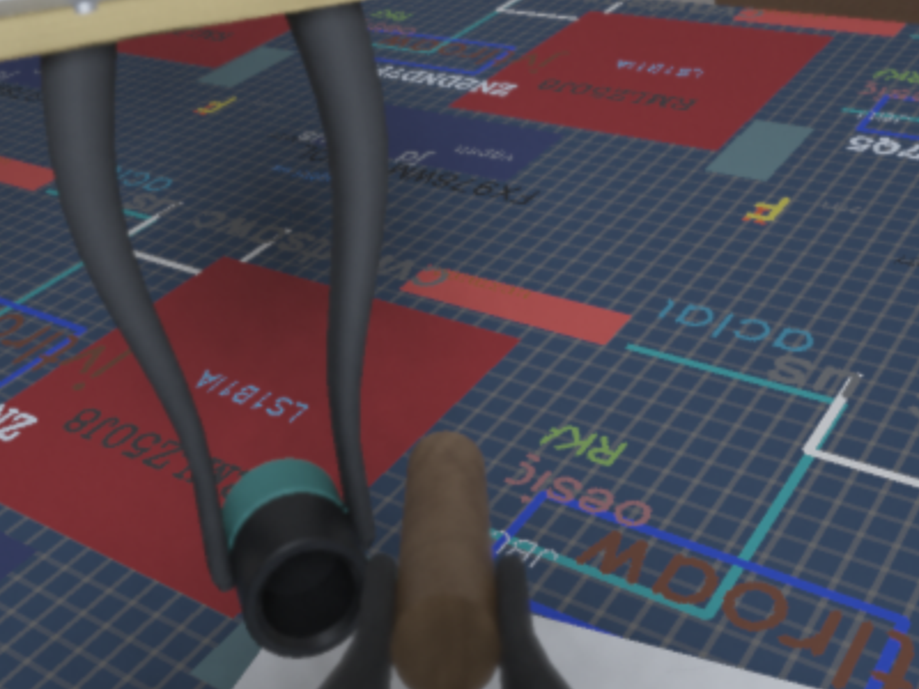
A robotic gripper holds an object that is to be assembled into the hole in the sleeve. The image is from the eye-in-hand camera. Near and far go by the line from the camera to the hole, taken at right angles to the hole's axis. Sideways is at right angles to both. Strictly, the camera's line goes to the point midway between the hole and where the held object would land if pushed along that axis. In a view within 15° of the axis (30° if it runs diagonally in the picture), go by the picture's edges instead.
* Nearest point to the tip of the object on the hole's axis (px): (326, 645)
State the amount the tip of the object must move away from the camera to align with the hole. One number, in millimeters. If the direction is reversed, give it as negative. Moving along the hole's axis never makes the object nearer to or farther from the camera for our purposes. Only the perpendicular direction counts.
16
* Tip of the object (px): (446, 470)
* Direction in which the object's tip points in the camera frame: [0.01, 0.00, 1.00]
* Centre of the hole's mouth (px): (310, 599)
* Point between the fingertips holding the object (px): (445, 589)
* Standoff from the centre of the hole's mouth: 10 mm
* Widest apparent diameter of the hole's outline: 99 px
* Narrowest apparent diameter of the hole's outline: 80 px
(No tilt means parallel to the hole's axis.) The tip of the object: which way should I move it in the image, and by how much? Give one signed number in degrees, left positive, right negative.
12°
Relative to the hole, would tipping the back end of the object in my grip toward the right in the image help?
Yes
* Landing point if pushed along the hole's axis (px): (424, 433)
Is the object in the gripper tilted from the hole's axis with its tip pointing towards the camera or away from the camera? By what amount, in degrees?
18 degrees away
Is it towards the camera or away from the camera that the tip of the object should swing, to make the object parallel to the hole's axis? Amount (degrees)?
18 degrees towards
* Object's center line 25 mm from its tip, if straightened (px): (509, 575)
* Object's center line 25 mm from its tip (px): (446, 539)
